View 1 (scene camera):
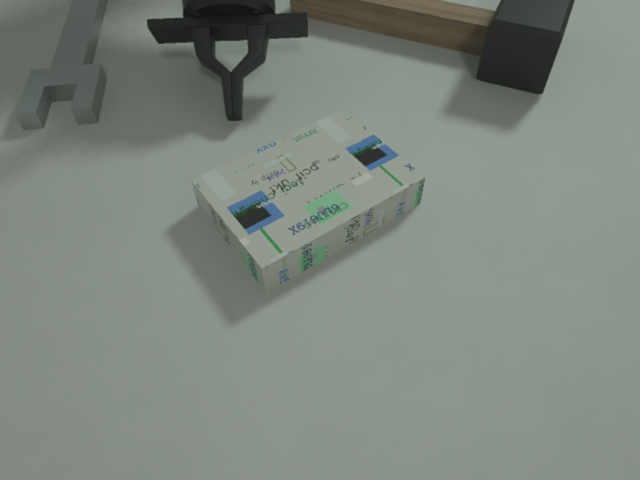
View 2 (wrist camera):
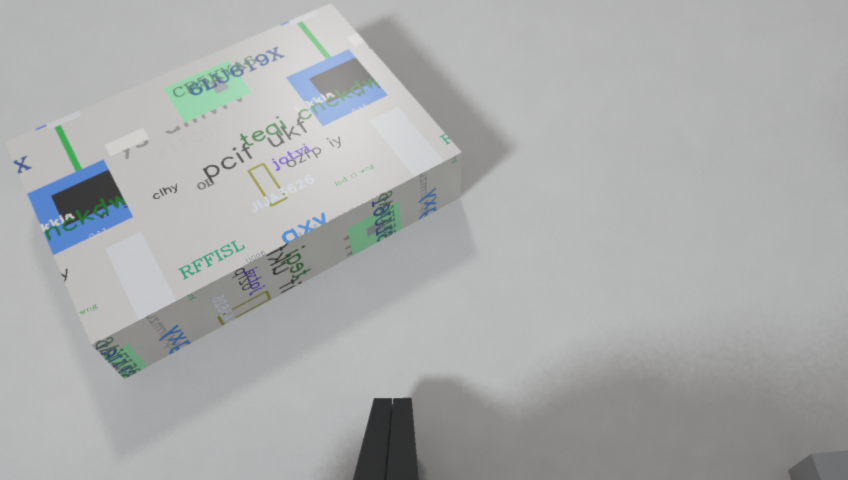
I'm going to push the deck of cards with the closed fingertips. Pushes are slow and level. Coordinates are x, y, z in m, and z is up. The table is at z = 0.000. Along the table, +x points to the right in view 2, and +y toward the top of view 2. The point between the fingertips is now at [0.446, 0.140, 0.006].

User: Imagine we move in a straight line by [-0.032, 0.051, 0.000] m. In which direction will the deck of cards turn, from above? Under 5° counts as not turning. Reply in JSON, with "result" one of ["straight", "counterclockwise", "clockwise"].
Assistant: {"result": "straight"}
